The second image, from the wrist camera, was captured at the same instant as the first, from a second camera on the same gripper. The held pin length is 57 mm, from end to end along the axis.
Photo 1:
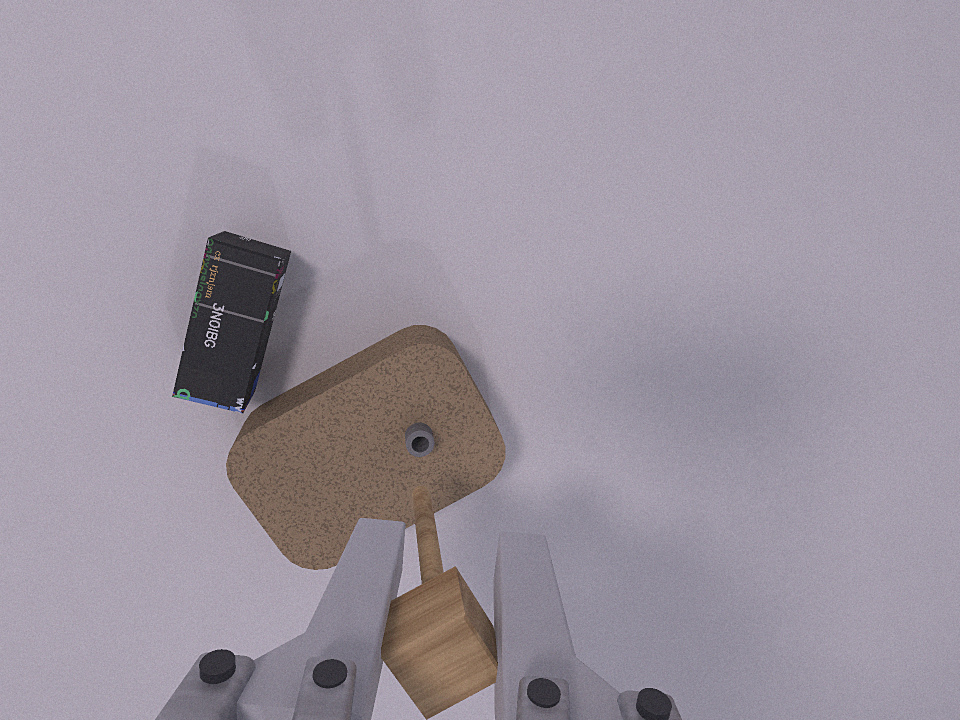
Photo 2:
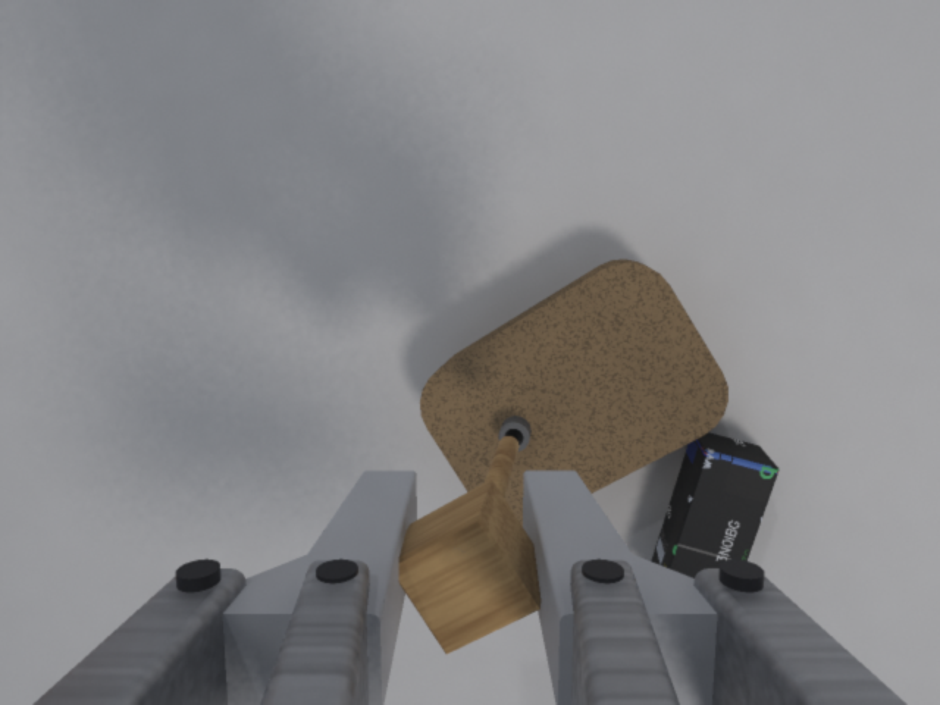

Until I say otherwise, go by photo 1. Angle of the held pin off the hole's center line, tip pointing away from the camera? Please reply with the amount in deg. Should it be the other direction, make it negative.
0

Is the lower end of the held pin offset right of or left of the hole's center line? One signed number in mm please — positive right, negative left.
-1.6

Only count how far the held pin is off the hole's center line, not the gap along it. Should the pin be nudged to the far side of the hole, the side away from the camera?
No

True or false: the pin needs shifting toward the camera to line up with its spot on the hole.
True
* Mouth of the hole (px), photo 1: [420, 444]
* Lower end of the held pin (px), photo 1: [421, 493]
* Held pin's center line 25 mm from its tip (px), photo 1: [429, 552]
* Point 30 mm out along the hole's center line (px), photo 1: [429, 499]
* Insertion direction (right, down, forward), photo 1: [-0.15, -0.28, 0.95]
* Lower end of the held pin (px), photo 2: [508, 445]
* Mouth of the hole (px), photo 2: [513, 437]
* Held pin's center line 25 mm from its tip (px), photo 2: [493, 490]
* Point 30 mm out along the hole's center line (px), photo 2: [499, 483]
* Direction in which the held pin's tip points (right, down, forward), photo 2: [0.16, -0.18, 0.97]
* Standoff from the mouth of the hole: 19.3 mm
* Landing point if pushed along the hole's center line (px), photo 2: [517, 420]
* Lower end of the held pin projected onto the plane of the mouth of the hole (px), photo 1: [416, 459]
